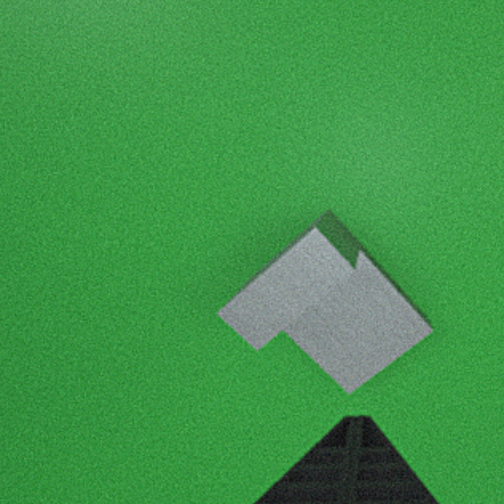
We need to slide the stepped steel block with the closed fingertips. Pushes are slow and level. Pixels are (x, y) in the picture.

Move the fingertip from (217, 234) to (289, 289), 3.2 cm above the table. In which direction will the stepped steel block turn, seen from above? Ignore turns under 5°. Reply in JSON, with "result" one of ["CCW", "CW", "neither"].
{"result": "neither"}
